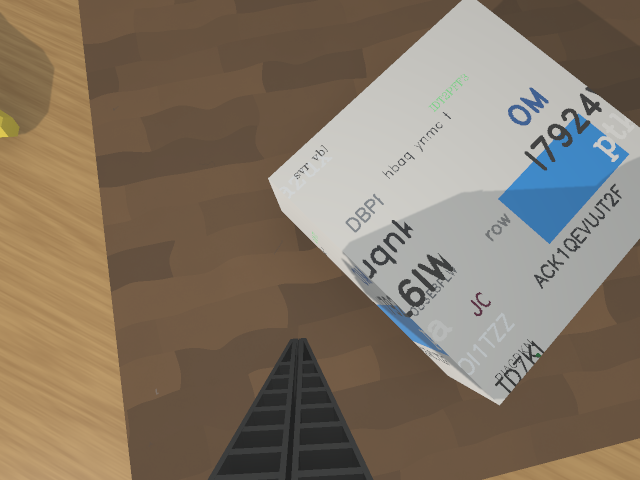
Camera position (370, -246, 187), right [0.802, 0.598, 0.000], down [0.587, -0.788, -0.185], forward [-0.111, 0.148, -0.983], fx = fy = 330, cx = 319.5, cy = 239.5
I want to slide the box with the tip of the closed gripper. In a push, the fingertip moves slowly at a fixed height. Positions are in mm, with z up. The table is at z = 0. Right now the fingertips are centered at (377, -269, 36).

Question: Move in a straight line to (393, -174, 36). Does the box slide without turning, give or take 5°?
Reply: Yes.

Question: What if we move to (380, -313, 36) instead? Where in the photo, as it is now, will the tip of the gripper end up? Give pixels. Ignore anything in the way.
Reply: (242, 445)
